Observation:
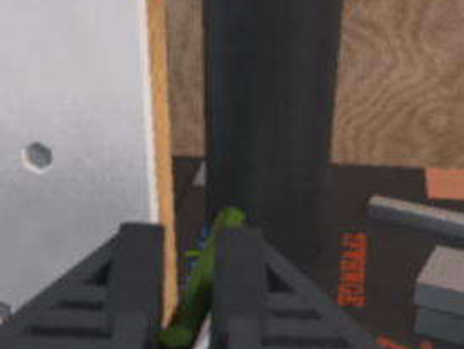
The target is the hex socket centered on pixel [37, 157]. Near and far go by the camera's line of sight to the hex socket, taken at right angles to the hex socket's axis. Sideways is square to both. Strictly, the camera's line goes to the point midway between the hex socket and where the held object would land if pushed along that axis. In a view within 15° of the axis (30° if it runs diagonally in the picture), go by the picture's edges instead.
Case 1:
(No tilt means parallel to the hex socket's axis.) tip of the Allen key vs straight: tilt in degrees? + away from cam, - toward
-3.2°
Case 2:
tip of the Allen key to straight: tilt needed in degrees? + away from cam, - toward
+3.2°
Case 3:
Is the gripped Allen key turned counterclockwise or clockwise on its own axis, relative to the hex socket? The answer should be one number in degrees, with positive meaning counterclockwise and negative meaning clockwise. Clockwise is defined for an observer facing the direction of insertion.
-3.7
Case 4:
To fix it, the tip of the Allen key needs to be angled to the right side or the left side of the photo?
It needs to be angled to the left side.
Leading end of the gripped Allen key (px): (232, 218)
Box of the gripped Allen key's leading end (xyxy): [219, 206, 244, 230]
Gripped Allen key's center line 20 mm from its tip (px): (202, 286)
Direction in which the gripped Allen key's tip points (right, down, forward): [0.25, -0.54, 0.81]
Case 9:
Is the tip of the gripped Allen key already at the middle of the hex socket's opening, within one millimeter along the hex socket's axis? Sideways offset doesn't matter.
No
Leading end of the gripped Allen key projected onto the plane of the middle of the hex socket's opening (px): (233, 207)
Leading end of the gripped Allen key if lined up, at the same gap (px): (31, 167)
